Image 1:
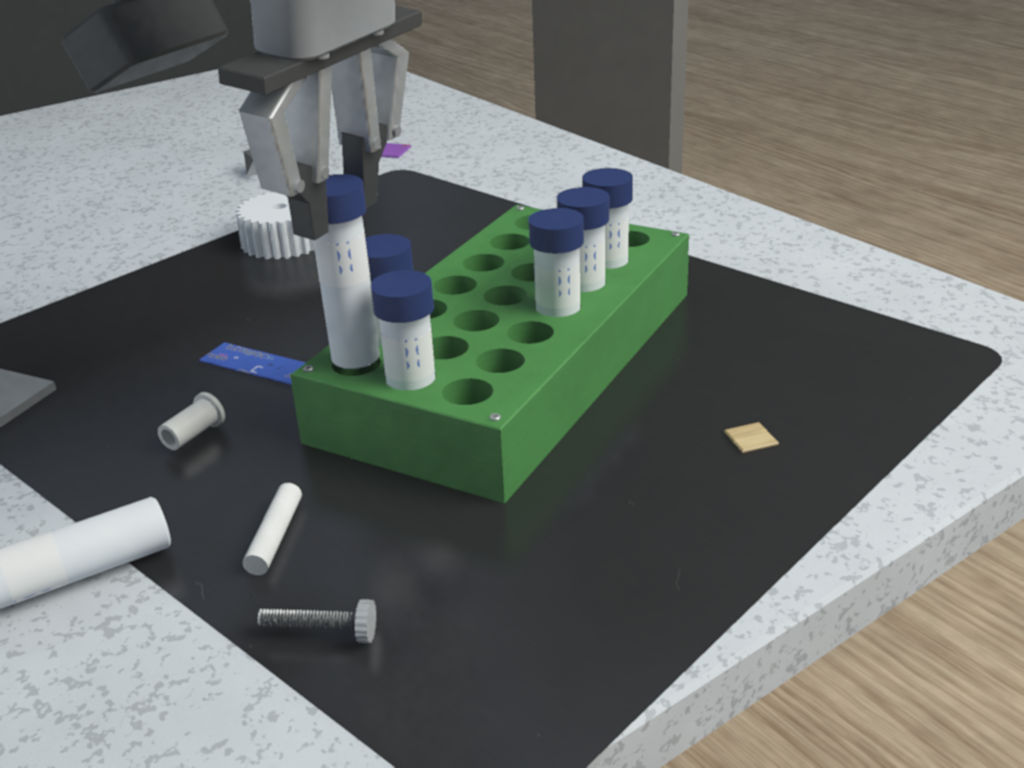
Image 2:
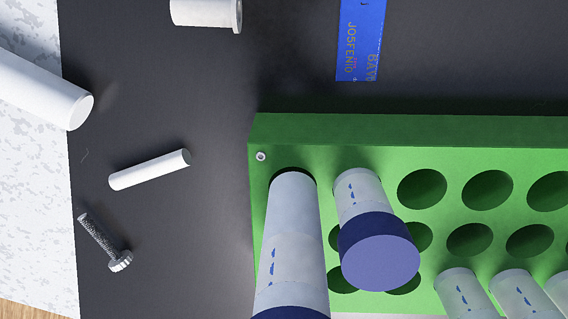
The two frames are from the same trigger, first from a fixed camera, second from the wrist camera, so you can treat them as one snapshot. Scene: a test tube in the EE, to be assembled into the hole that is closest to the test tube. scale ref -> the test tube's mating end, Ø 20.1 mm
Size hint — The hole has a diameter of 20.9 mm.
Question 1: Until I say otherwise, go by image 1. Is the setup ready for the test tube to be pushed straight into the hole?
Yes. It's lined up and straight, so slide it straight in.
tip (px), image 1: (356, 358)
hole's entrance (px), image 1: (356, 363)
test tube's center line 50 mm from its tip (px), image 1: (340, 249)
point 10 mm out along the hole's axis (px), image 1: (353, 342)
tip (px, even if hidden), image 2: (293, 191)
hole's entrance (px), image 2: (292, 187)
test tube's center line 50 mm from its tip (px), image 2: (291, 286)
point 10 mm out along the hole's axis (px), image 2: (292, 201)
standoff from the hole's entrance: 2 mm
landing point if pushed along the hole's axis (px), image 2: (293, 187)
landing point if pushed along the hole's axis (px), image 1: (356, 363)
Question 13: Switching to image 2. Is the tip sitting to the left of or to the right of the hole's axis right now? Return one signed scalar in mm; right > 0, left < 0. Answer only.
0
